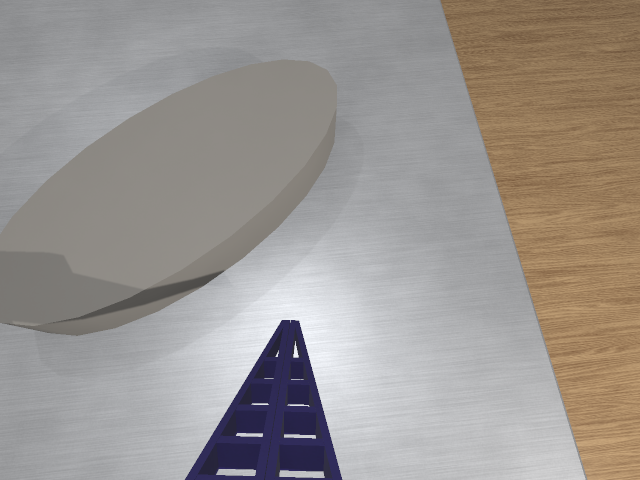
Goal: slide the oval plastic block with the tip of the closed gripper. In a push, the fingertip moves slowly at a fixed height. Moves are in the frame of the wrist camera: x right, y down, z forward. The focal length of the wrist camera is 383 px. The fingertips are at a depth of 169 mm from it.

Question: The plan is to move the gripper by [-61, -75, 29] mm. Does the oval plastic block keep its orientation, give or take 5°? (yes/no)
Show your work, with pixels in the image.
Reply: The push goes from [290, 326] to [175, 169].
In the image, it goes mostly up.
The center of mass is at [186, 189]. Projected to the push's height, it's at [180, 179].
The push's line passes through the center of mass.
Pushing up, through the center of mass, slides it with almost no turn.
Answer: yes

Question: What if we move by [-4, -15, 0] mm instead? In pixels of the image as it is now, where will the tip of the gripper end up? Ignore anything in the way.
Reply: [282, 293]

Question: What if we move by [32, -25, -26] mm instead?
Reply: [371, 274]
